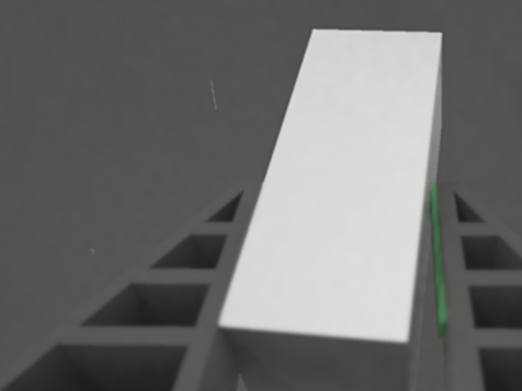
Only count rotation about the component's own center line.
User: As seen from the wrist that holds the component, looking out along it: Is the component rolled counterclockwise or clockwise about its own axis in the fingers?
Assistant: counterclockwise
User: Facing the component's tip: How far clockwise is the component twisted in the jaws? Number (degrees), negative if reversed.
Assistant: 3
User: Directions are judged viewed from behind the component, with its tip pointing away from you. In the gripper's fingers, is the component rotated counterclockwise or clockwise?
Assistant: counterclockwise
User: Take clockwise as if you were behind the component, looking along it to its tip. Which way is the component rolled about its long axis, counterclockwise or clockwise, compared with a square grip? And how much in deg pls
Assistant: counterclockwise, 3°
